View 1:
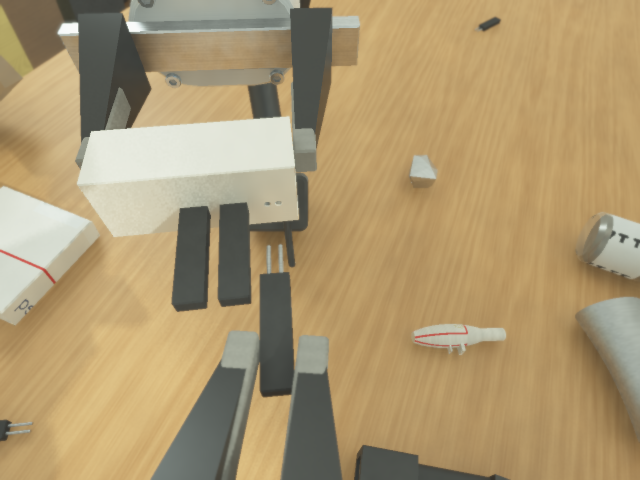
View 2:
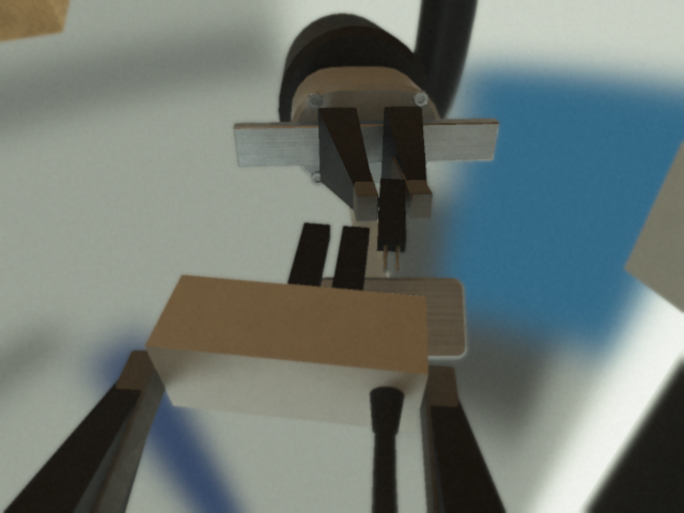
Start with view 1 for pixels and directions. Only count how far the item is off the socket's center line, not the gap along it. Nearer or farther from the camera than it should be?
farther

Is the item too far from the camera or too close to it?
Too far from the camera, by 1.7 mm.

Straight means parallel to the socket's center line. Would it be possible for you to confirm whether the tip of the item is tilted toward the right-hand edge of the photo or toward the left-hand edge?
It is tilted toward the right-hand edge.

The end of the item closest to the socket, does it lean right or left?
It leans right.
